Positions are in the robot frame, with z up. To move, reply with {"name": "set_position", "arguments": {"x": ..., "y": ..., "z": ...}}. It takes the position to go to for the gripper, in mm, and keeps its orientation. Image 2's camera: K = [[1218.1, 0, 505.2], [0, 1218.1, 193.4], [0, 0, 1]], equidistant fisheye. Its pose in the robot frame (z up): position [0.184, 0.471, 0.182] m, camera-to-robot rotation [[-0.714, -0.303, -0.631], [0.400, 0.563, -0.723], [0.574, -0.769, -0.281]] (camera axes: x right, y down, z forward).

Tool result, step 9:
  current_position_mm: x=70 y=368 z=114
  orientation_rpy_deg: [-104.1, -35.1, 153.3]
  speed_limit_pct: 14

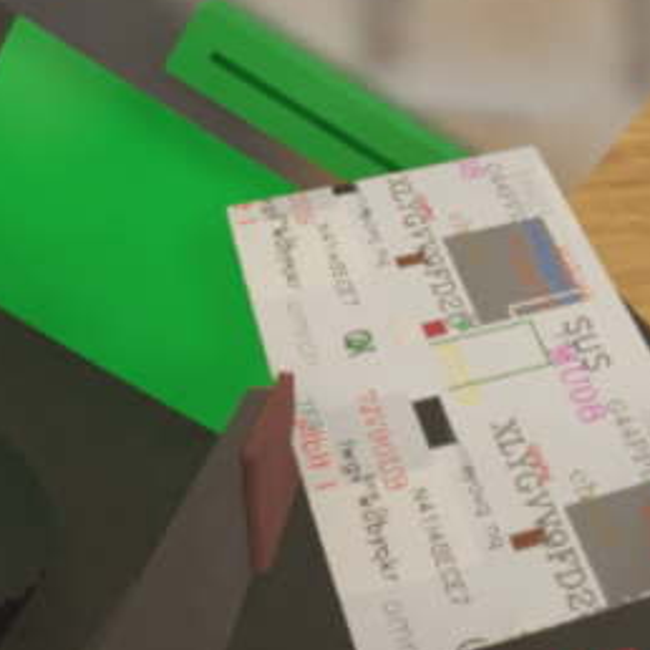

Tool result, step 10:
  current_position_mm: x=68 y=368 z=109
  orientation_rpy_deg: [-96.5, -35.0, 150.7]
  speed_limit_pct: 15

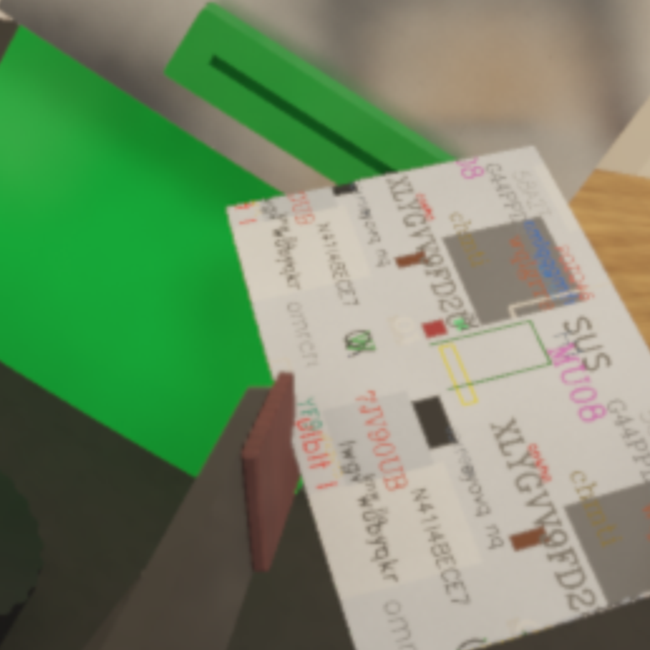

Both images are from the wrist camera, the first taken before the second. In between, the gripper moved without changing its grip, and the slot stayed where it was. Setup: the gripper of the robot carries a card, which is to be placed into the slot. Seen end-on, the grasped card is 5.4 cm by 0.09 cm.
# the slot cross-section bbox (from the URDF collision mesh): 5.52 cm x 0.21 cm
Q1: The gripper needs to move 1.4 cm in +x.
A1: {"name": "set_position", "arguments": {"x": 82, "y": 368, "z": 109}}
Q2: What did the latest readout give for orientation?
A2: [-96.5, -35.0, 150.7]
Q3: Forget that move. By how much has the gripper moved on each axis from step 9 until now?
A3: x=-2 y=0 z=-5
